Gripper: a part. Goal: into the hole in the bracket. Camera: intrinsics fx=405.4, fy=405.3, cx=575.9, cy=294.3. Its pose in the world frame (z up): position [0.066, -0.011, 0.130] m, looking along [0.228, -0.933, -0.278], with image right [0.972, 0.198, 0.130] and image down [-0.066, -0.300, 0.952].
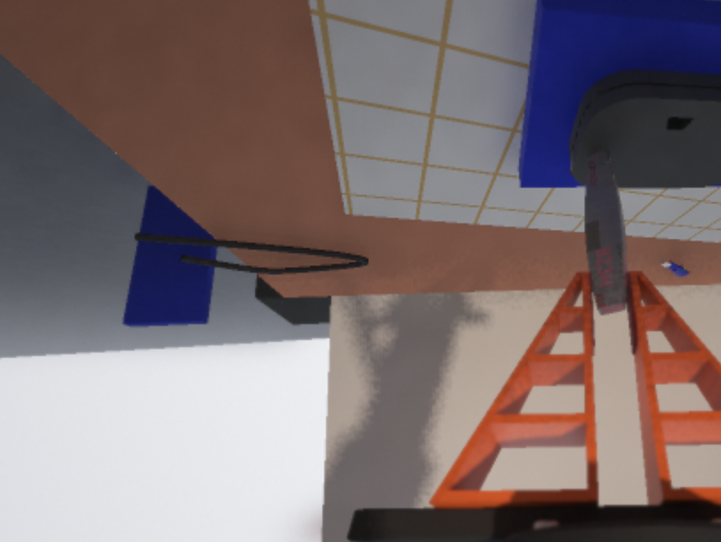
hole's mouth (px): x=678, y=123
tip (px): x=599, y=155
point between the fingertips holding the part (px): x=608, y=279
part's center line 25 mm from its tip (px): x=602, y=192
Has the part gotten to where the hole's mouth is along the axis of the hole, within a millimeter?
yes
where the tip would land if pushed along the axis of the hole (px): x=599, y=154
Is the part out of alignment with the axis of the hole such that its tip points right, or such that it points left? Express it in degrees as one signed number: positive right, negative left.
1
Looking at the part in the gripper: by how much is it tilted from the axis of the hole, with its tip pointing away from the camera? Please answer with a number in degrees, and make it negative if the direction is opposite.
22
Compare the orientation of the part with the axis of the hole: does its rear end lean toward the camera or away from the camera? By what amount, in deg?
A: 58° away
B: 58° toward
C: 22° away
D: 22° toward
D
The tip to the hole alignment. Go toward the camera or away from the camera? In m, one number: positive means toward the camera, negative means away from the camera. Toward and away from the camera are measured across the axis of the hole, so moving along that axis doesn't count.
0.005
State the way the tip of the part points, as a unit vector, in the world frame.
[0.18, -0.34, -0.92]
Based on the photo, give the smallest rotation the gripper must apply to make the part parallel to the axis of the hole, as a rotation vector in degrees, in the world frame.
[20, 11, 0]
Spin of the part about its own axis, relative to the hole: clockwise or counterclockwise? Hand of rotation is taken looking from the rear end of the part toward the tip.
counterclockwise
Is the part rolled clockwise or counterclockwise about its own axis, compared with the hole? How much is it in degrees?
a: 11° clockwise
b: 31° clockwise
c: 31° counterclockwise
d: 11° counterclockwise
c
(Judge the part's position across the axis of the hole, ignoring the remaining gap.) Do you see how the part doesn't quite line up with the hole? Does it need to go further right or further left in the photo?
It needs to go further right.
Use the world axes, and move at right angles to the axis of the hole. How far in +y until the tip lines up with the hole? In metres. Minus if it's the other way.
0.020
